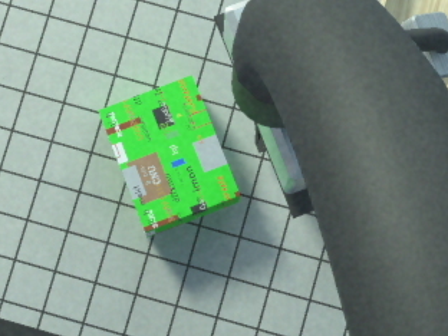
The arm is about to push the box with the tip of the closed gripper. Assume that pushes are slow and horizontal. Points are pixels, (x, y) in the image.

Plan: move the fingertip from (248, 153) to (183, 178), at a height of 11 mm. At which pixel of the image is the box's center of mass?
(169, 156)

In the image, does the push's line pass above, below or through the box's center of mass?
Below it

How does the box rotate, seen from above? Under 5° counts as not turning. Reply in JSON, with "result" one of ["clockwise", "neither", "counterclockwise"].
{"result": "clockwise"}
